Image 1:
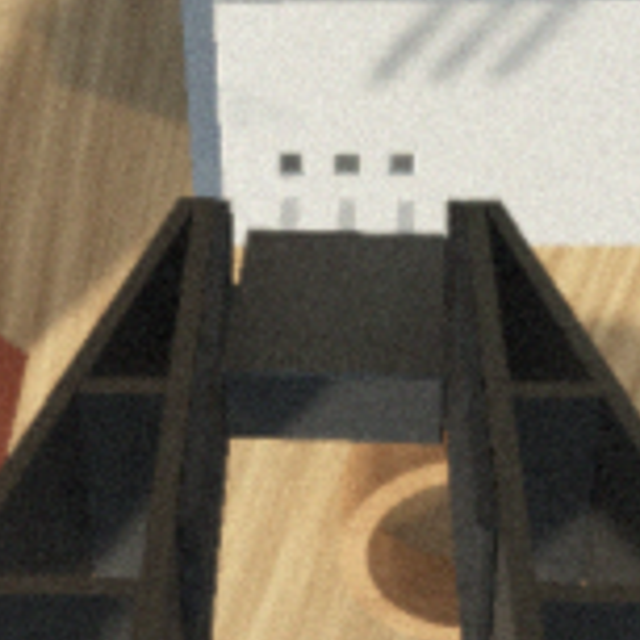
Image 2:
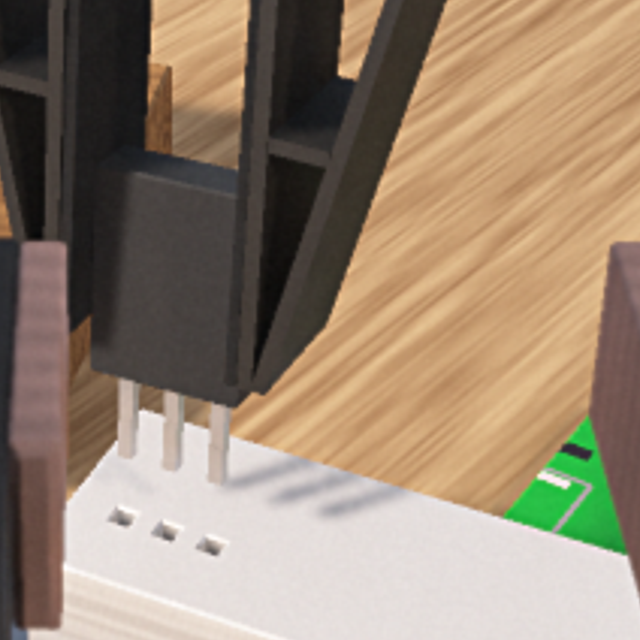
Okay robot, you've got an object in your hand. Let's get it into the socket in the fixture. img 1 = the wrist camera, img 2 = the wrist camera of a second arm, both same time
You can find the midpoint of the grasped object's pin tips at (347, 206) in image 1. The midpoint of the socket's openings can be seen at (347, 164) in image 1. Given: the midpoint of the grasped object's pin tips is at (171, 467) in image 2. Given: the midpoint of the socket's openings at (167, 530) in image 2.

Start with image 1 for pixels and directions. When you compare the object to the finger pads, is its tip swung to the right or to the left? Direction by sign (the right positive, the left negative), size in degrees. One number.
+2
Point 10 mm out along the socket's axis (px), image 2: (167, 454)

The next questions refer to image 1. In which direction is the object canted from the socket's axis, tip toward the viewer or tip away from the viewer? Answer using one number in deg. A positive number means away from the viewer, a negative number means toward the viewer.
+9
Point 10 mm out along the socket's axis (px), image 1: (347, 228)
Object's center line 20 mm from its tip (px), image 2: (179, 290)

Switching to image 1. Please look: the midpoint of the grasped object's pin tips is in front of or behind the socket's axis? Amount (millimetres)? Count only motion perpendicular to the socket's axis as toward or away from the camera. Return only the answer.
In front, 1 mm

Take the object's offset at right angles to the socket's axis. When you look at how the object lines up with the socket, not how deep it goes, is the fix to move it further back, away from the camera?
Yes
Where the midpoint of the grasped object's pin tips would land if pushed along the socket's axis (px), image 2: (171, 526)
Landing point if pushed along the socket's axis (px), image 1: (347, 157)
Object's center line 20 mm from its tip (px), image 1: (339, 320)

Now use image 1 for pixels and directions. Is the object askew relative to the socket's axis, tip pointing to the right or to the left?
Right

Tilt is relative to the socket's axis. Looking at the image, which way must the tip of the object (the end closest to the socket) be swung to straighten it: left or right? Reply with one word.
left
